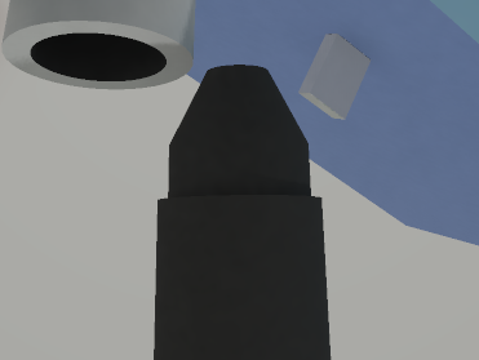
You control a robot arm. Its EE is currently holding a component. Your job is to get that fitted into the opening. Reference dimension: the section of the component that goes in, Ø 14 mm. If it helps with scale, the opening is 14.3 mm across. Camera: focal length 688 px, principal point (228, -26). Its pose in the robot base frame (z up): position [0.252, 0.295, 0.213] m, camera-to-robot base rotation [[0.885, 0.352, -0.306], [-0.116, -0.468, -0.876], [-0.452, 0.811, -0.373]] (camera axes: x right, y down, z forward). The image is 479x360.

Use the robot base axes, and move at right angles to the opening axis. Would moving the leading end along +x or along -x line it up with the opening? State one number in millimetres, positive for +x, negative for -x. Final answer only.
-13.2

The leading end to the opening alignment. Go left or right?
Left

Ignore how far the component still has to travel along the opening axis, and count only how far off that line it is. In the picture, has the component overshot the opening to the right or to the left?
It has overshot to the right.

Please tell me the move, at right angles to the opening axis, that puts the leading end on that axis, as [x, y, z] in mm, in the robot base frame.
[-13.2, 1.1, 6.5]

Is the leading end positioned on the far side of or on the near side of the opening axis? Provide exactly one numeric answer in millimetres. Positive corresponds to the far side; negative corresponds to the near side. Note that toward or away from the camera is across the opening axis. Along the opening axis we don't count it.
-2.1

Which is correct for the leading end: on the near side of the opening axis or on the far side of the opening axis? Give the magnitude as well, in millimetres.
2.1 mm to the near side

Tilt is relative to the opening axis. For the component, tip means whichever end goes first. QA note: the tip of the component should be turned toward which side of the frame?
Right

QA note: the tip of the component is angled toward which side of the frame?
Left

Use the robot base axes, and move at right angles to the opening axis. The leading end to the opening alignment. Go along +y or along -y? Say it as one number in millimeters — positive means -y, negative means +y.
-1.1

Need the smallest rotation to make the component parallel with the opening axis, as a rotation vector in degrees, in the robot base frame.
[-7, 0, 3]

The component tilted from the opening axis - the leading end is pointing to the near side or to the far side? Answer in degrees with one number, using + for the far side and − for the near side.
-7

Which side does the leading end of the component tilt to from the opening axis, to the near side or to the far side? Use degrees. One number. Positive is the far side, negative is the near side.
-7

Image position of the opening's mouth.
(99, 59)

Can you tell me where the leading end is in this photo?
(237, 71)

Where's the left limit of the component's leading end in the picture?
(206, 71)

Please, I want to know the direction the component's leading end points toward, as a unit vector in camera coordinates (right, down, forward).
[-0.01, -0.94, 0.35]

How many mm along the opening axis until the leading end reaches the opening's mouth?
1.5 mm

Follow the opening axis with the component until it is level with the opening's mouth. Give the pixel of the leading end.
(237, 58)

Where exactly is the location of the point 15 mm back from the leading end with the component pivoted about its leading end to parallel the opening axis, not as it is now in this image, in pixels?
(236, 222)

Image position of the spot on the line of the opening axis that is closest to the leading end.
(97, 72)

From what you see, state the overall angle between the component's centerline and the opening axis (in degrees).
7
